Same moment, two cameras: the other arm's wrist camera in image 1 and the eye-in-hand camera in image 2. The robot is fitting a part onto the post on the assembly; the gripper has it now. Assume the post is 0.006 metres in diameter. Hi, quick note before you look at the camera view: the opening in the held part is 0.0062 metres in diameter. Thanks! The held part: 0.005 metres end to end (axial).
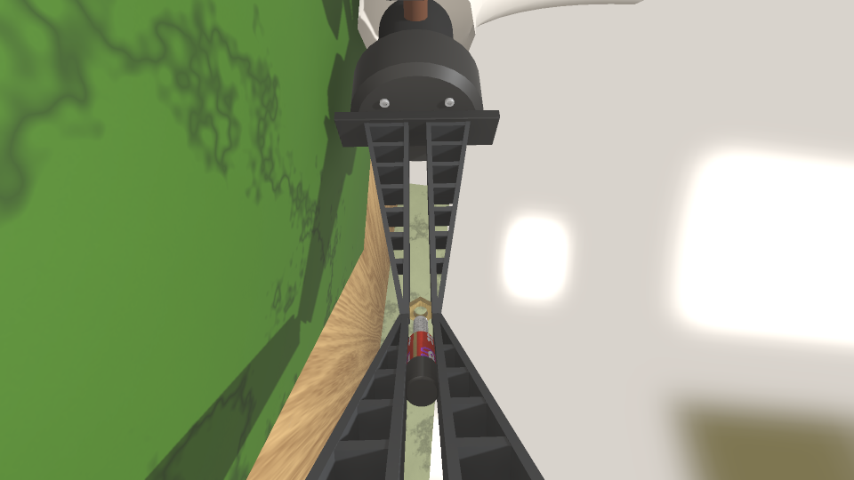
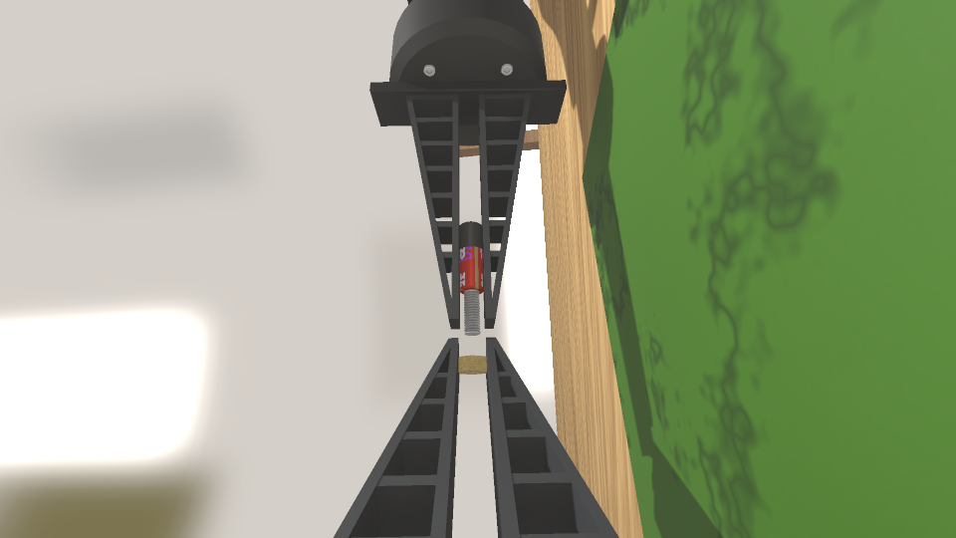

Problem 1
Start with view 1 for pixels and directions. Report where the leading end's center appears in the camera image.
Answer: (420, 313)
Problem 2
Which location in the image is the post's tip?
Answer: (420, 321)
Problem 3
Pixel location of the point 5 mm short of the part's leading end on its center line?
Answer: (420, 308)
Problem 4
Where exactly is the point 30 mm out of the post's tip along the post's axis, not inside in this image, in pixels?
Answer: (420, 293)
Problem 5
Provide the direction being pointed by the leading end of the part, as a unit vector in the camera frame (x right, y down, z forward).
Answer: [0.02, 0.21, -0.98]
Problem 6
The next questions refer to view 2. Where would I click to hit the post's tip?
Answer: (472, 334)
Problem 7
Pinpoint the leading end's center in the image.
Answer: (472, 357)
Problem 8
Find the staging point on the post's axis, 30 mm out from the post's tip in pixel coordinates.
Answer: (473, 424)
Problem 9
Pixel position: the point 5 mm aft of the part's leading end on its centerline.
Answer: (472, 372)
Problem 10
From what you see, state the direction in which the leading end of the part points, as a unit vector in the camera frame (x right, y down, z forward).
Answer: [-0.02, -0.92, 0.40]
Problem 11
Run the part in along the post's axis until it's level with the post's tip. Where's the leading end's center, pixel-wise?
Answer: (472, 334)
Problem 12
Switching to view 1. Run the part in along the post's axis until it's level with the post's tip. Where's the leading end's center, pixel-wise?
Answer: (420, 321)
